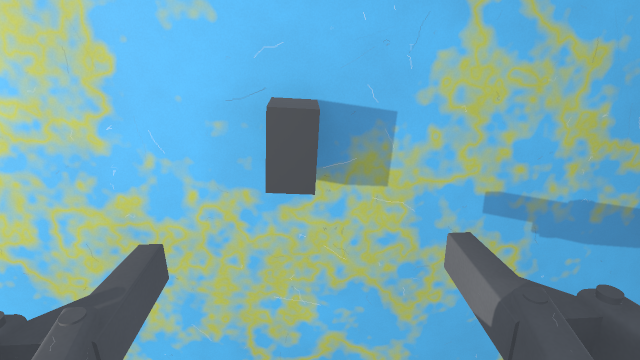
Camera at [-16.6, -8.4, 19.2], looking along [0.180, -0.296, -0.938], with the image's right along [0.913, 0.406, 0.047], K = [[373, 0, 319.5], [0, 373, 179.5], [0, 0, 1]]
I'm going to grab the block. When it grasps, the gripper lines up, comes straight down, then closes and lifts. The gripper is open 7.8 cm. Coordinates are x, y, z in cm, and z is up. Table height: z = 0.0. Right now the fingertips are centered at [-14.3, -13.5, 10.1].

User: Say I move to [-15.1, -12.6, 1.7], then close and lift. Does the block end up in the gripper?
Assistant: Yes
